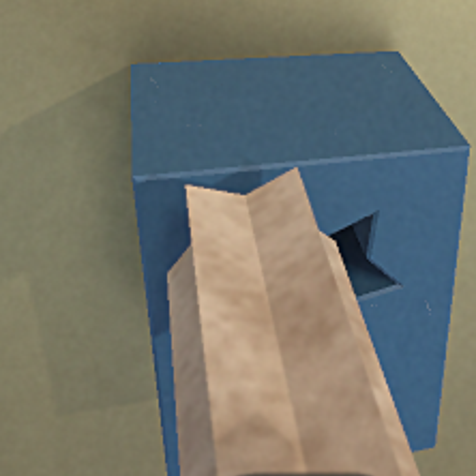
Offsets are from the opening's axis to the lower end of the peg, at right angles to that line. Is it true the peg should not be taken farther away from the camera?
No
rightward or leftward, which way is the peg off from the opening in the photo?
leftward
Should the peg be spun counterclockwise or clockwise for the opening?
Clockwise
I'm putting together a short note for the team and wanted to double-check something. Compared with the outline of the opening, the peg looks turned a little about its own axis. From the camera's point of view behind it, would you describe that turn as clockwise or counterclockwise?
Counterclockwise
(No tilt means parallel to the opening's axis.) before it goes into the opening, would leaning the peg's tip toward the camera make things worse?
yes
